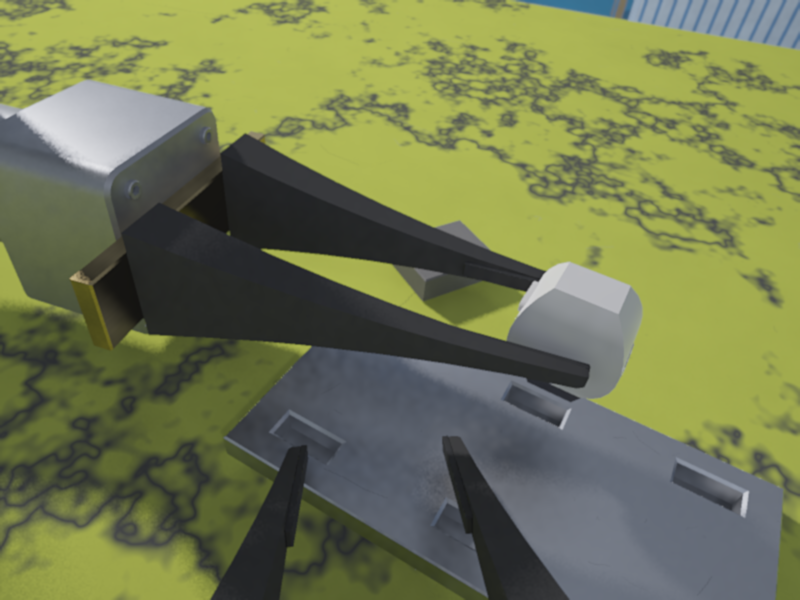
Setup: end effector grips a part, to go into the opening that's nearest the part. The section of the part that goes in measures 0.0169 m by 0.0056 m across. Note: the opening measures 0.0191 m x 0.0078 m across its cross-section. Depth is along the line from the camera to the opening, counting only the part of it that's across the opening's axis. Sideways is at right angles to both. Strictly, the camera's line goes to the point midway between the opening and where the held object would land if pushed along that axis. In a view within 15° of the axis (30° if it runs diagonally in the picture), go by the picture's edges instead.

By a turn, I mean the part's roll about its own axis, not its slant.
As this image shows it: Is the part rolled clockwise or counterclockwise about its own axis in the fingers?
Clockwise
